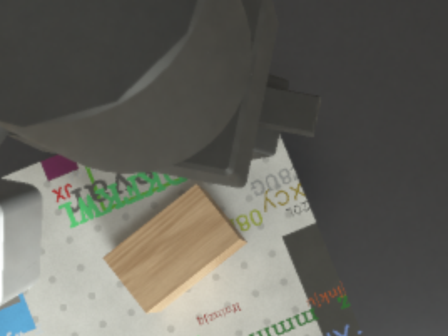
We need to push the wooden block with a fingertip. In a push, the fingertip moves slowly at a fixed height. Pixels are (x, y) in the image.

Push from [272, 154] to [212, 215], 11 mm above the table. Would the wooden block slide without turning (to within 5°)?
Yes.
